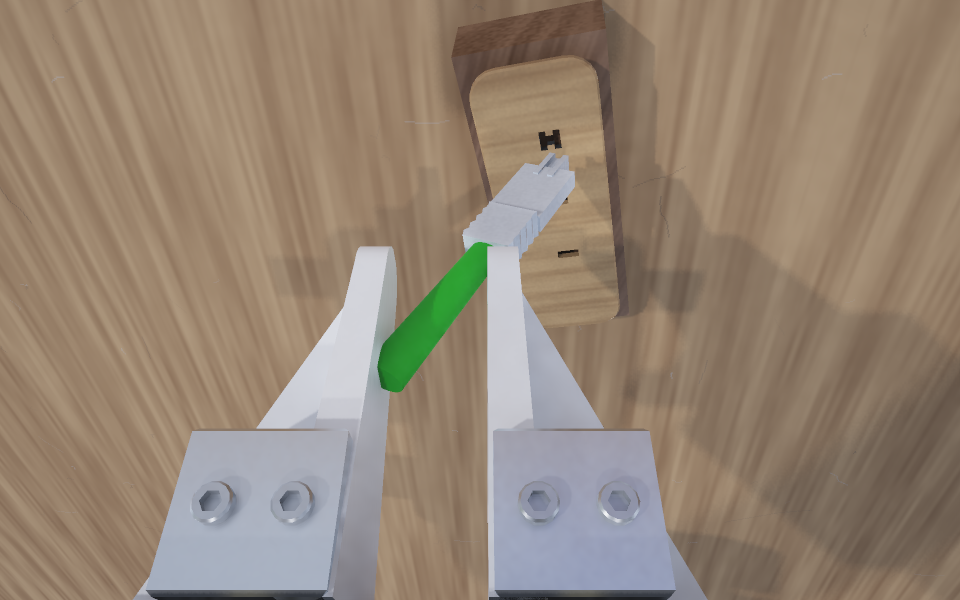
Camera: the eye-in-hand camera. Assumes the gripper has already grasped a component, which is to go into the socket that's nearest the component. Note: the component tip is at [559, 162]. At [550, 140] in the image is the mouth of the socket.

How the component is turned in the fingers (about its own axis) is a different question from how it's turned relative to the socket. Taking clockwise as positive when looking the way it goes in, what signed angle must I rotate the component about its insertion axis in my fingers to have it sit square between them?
8°
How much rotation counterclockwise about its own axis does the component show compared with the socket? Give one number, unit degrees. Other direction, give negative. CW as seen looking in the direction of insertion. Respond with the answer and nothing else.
-5
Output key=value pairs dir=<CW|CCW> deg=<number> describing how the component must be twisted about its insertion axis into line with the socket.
dir=CCW deg=5
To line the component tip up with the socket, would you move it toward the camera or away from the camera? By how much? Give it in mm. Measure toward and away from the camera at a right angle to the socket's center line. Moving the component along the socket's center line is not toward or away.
0 mm
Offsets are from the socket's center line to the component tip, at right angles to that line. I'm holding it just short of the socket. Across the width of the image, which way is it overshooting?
To the right.
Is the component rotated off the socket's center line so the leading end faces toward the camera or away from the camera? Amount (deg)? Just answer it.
0°
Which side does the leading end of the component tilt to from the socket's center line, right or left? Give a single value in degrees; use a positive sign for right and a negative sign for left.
24
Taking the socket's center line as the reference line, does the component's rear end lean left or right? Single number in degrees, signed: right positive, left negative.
-24
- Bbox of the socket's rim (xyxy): [538, 129, 561, 150]
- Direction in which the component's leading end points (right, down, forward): [0.48, -0.63, 0.61]
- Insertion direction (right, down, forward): [0.08, -0.69, 0.72]
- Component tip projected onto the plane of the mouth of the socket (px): [559, 139]
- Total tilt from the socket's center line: 24°
